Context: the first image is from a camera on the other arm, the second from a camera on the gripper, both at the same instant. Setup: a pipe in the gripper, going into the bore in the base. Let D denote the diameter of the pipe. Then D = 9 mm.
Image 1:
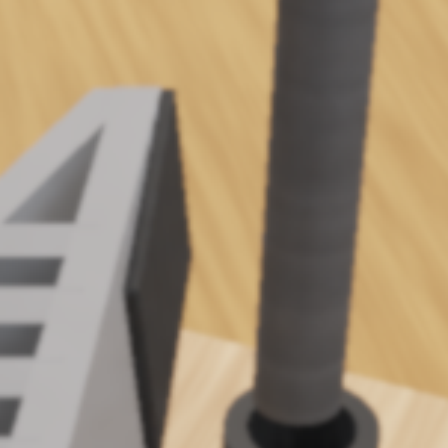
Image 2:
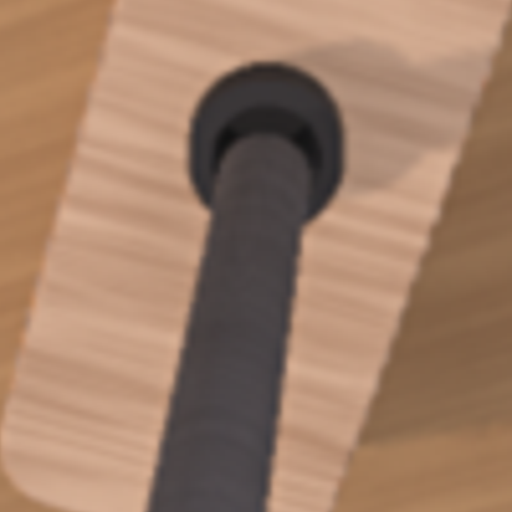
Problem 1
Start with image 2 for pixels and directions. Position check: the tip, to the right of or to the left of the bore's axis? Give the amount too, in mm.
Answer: left, 0.2 mm

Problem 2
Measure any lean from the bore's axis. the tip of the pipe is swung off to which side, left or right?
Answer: right

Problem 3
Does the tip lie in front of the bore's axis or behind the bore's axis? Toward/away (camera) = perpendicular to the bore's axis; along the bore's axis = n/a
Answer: behind
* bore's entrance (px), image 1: (302, 427)
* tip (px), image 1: (297, 397)
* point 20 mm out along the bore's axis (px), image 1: (315, 267)
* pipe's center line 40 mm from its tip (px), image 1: (325, 37)
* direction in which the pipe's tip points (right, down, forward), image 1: [-0.10, 0.84, 0.53]
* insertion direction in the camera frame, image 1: [-0.10, 0.81, 0.57]
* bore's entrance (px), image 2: (266, 159)
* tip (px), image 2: (264, 179)
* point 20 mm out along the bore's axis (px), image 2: (265, 230)
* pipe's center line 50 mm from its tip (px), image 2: (228, 384)
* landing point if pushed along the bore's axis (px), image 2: (264, 167)
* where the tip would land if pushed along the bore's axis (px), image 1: (295, 425)
